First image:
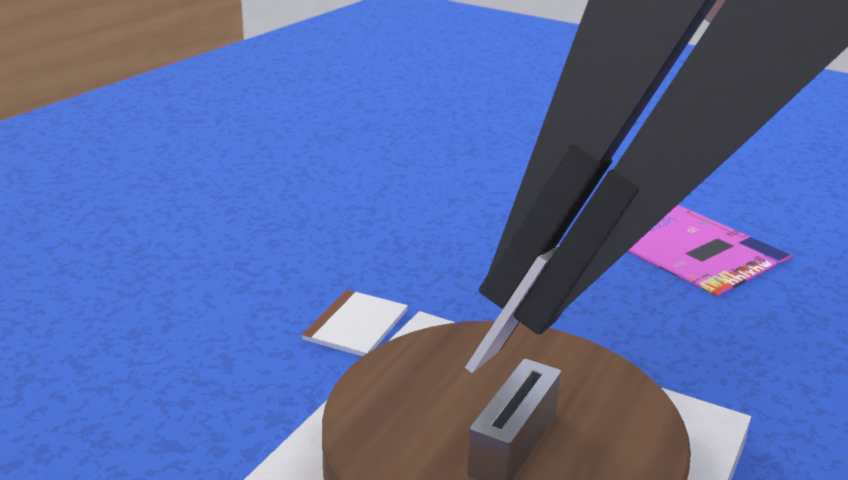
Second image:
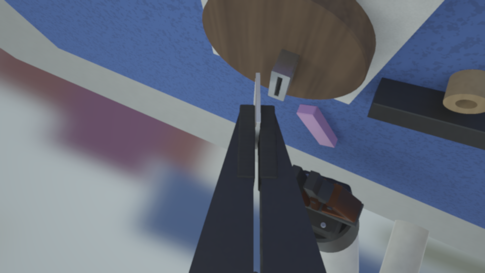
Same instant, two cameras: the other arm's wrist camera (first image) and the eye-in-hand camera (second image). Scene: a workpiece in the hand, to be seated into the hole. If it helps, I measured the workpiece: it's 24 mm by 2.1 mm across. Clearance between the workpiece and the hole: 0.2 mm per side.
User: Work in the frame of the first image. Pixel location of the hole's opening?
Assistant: (517, 398)

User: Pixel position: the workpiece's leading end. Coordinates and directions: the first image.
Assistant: (484, 358)

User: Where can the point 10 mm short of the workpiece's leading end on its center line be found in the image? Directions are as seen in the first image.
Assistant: (505, 325)

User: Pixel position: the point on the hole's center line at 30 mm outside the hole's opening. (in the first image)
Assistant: (527, 290)

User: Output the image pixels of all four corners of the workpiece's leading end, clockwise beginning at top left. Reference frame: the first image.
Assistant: (464, 368), (495, 344), (501, 349), (471, 373)

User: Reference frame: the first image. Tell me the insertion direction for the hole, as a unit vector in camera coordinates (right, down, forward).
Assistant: [-0.03, 0.88, 0.47]

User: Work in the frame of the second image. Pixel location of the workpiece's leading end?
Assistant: (256, 88)

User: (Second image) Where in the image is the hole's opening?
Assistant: (277, 87)

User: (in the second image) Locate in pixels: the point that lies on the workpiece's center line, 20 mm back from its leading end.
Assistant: (256, 117)

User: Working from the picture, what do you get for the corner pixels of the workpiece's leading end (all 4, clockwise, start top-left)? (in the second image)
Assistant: (255, 72), (260, 72), (257, 102), (253, 102)

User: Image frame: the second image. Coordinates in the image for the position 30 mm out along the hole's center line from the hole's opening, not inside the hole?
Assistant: (257, 135)

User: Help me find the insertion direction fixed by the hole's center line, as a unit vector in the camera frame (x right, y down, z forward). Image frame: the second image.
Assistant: [0.40, -0.89, 0.22]

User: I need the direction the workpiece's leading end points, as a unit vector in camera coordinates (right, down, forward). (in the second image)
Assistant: [0.02, -0.83, 0.55]

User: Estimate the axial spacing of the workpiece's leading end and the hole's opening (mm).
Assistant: 6.2 mm

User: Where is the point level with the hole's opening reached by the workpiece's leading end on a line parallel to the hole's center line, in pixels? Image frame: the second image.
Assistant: (260, 78)

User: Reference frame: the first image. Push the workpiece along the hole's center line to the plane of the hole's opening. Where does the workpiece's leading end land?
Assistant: (482, 379)

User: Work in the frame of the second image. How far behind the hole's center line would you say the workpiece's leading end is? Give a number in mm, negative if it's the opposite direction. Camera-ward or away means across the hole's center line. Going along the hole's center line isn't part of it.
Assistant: -1.3

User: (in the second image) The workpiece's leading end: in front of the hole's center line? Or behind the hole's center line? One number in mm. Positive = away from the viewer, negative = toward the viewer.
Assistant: -1.3

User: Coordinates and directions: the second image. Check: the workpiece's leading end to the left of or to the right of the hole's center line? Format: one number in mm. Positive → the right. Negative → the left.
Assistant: -10.7

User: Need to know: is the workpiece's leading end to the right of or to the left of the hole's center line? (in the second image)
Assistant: Left

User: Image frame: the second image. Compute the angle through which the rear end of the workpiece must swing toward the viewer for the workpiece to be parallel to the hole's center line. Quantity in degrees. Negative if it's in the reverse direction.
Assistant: -22

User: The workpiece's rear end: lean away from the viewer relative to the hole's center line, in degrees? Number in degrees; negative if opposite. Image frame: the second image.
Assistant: -22

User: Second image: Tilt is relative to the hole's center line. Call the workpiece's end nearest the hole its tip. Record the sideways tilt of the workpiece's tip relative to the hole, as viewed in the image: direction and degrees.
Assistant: Left, 19°

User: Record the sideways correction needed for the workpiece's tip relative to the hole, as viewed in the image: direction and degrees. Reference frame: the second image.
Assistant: Right, 19°

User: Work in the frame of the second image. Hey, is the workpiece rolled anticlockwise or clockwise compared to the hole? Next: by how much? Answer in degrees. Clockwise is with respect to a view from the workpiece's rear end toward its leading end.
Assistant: Anticlockwise, 1°
